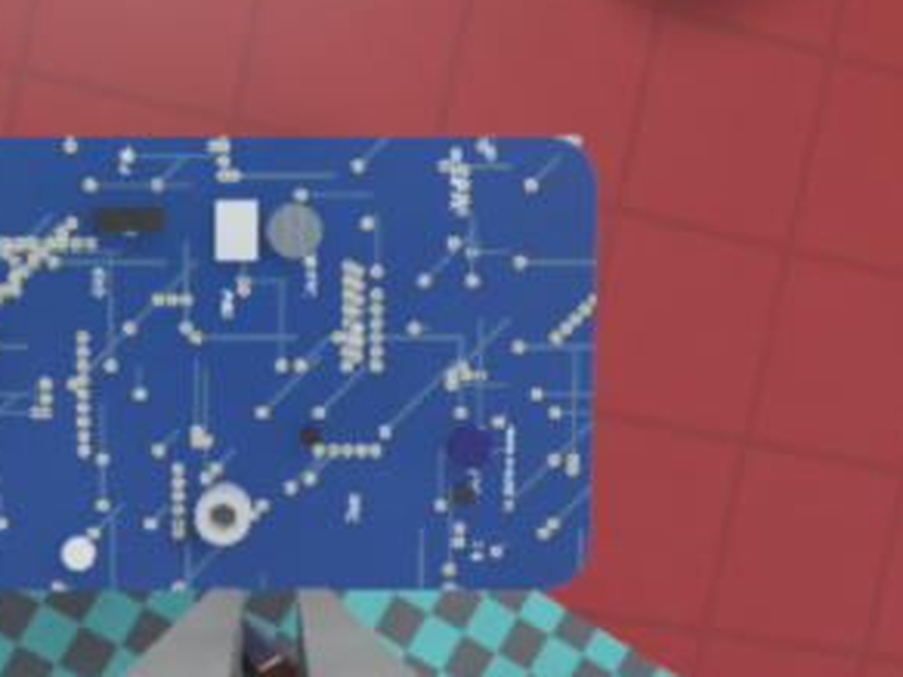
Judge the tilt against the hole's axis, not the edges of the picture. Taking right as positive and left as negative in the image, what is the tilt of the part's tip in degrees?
-8°

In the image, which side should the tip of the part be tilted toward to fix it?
Right

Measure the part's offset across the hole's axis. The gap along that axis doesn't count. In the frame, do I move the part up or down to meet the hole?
down

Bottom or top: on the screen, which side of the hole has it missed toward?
top

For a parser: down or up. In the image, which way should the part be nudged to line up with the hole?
down

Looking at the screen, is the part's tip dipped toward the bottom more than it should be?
Yes
